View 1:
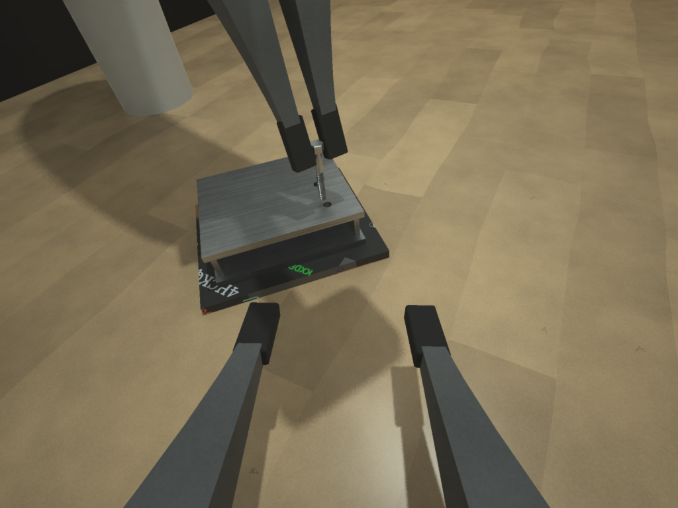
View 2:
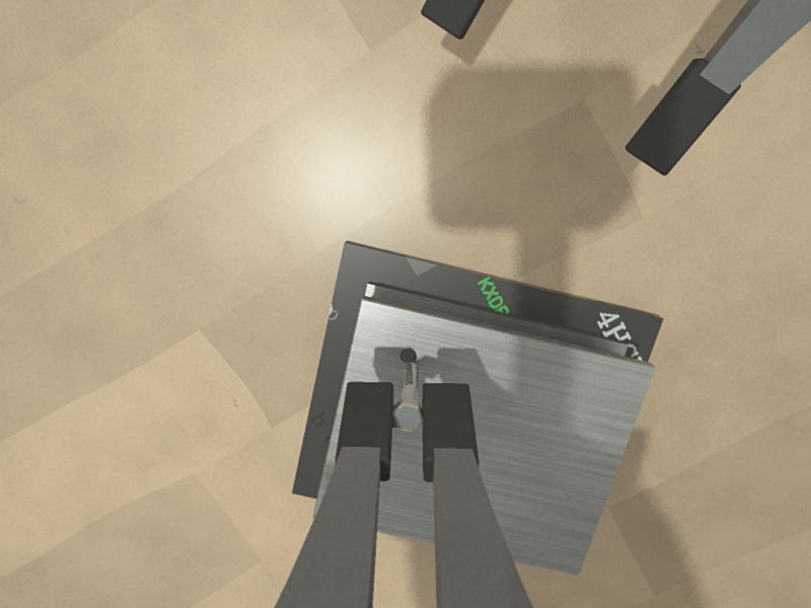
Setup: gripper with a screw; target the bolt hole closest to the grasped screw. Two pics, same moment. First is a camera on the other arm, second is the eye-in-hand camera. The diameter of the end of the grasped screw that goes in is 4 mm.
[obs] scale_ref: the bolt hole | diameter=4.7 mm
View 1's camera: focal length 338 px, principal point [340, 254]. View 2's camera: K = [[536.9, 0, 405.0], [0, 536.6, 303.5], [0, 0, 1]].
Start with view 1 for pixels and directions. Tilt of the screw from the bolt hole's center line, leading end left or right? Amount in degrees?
1.7° left
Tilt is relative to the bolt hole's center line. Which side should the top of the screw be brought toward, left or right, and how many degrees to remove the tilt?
Left, 1.7°
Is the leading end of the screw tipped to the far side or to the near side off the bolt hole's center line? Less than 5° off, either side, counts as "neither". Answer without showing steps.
neither
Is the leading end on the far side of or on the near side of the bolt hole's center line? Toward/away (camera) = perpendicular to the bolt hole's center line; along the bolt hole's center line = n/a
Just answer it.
Far side
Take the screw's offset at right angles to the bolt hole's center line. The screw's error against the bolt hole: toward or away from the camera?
Away
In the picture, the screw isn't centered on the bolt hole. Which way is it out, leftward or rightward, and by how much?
Leftward, 2.1 mm
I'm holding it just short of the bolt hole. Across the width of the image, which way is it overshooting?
To the left.
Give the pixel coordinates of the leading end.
[322, 198]
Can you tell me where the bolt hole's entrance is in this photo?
[327, 204]
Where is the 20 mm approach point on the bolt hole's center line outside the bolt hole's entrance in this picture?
[322, 173]
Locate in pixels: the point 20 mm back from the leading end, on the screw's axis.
[318, 167]
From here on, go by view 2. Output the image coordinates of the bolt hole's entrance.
[408, 355]
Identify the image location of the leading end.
[411, 369]
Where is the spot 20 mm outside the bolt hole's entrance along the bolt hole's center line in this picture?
[407, 382]
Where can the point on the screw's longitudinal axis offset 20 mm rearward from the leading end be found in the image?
[409, 395]
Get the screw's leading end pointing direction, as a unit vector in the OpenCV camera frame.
[0.04, -0.20, 0.98]
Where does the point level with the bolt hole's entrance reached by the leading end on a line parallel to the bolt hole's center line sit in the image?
[411, 366]
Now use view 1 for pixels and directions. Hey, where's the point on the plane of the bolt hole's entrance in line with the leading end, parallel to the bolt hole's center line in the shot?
[323, 202]
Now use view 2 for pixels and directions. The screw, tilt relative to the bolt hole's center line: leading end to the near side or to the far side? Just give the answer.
Far side
